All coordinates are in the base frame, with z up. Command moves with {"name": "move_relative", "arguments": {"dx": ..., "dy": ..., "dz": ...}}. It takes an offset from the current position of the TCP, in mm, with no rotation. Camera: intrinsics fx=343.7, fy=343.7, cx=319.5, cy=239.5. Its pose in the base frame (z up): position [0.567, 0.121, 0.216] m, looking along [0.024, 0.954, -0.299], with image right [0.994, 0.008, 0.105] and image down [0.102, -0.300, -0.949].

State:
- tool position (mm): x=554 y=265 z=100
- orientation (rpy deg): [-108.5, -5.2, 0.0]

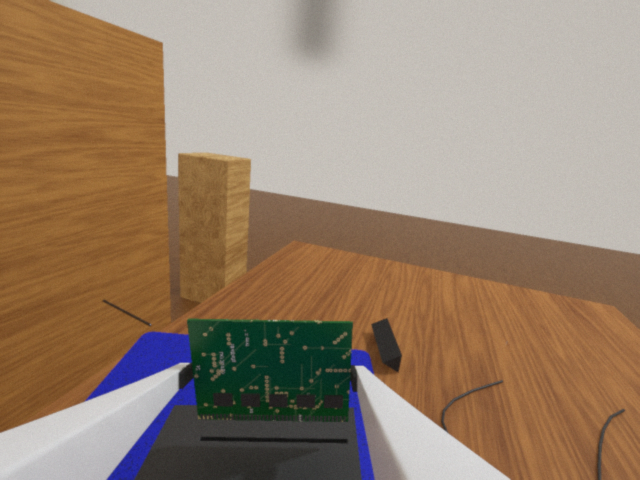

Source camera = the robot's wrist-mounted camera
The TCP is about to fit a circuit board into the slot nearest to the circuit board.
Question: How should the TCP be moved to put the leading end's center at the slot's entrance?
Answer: {"name": "move_relative", "arguments": {"dx": 1, "dy": 0, "dz": -14}}
